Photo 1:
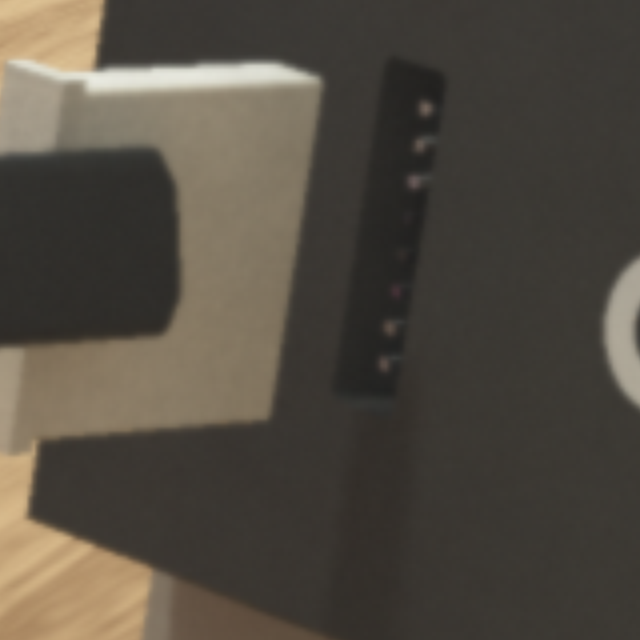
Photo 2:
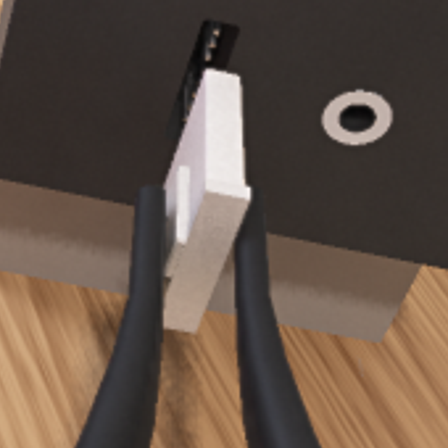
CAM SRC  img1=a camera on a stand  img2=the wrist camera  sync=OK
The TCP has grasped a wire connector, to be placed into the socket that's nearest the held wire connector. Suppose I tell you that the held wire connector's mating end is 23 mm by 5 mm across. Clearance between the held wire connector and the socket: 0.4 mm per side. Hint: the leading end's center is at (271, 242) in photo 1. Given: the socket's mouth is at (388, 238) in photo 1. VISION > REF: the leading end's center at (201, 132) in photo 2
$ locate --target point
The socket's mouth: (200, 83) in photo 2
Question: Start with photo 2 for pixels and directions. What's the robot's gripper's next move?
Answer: It's lined up and straight, so push it straight in.
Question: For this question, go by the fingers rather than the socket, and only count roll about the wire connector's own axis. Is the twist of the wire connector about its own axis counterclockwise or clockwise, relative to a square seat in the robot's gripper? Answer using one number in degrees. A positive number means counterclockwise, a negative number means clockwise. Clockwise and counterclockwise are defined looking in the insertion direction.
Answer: -16
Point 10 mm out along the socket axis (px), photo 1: (282, 244)
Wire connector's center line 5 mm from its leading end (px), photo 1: (217, 245)
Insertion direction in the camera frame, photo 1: [0.79, -0.08, 0.61]
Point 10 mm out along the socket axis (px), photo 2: (200, 128)
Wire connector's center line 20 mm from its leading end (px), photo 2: (200, 240)
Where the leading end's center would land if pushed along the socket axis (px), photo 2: (201, 82)
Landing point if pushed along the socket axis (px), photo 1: (389, 234)
